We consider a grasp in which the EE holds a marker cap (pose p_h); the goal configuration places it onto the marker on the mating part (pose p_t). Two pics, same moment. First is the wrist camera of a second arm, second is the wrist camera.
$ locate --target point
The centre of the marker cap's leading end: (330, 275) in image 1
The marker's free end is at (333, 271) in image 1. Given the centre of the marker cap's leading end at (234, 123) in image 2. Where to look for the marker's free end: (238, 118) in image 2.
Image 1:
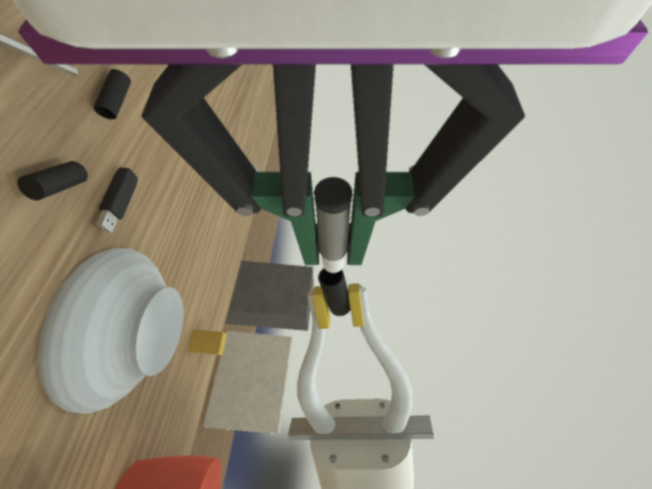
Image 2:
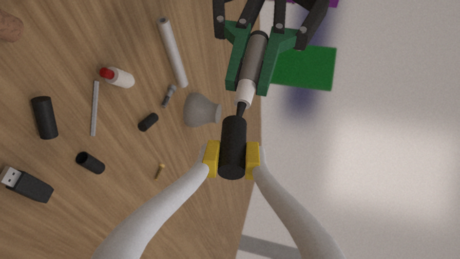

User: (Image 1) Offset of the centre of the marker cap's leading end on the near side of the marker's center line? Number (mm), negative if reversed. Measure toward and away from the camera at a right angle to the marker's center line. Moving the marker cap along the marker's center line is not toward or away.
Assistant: 1
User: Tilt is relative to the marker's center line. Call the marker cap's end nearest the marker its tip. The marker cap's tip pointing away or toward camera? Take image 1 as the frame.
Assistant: away
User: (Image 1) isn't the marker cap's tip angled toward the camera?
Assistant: no
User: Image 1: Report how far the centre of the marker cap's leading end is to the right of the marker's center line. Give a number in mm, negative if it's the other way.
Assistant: -1
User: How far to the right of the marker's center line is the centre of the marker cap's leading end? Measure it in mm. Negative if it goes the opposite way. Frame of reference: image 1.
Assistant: -1
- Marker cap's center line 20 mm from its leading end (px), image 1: (337, 295)
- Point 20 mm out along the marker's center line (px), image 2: (230, 148)
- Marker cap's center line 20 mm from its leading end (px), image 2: (232, 152)
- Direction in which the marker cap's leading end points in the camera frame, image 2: [0.07, -0.76, 0.65]
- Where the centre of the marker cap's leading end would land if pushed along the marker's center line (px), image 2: (236, 116)
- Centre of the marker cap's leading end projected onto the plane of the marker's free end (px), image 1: (330, 272)
